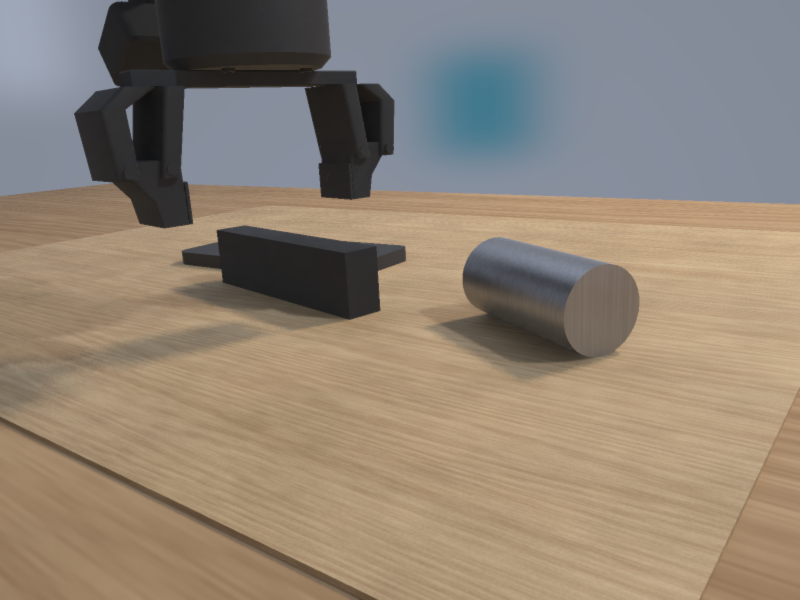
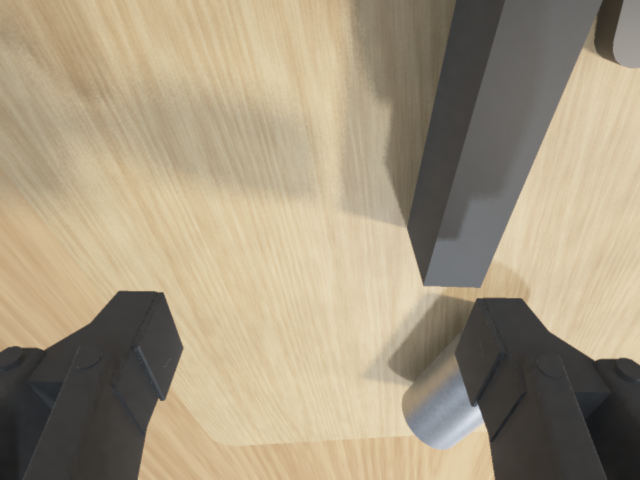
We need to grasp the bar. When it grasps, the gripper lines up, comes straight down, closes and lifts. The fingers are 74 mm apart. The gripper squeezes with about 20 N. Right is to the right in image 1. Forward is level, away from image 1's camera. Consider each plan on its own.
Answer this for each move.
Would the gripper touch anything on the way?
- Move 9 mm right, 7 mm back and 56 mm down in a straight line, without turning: Yes.
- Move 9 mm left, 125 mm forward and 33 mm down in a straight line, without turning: Yes.
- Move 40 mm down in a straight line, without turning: Yes.
